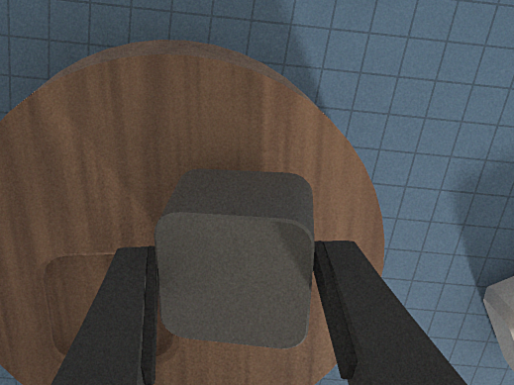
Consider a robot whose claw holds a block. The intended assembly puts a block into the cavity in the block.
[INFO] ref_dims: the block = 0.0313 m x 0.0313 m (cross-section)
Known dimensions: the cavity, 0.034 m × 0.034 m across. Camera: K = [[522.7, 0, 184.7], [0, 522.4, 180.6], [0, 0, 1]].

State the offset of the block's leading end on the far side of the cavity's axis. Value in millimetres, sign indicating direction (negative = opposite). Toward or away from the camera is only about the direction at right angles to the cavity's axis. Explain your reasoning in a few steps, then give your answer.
Leading end at (243, 229), cavity at (109, 312)
Gap along the axis ≈ 6.6 mm
Pushed straight in, it lands at (240, 217)
Its miss has a component of 98.6 px nearer to the camera
Scale that way ≈ 3.32 px/mm
Offset = 98.6 / 3.32 = 29.7 mm
=> -29.7

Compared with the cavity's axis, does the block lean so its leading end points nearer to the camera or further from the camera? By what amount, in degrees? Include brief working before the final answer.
Leading end at (243, 229)
20 mm back along its center line: (233, 278)
If it were straight, that would be at (253, 274)
The difference has a component of 5.2 px further from the camera
At about 4.21 px/mm, that's 5.2 / 4.21 = 1.2 mm
Its rear end leans asin(1.2 / 20) = 3° that way, so its leading end points nearer to the camera
=> 3 degrees nearer

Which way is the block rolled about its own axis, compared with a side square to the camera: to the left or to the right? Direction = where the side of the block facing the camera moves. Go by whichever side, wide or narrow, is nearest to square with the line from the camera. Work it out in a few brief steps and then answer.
Across its leading end, its midline runs from (181, 225) to (307, 234)
Square to the camera, that would run from (181, 216) to (306, 243)
So it's rolled about 10° to the left
=> left
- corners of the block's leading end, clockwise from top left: (178, 168), (311, 174), (304, 287), (183, 276)
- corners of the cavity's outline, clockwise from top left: (38, 260), (168, 255), (174, 360), (55, 364)
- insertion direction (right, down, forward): [-0.01, -0.37, 0.93]
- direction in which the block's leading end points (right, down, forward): [0.20, -0.41, 0.89]
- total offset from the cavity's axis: 44.6 mm
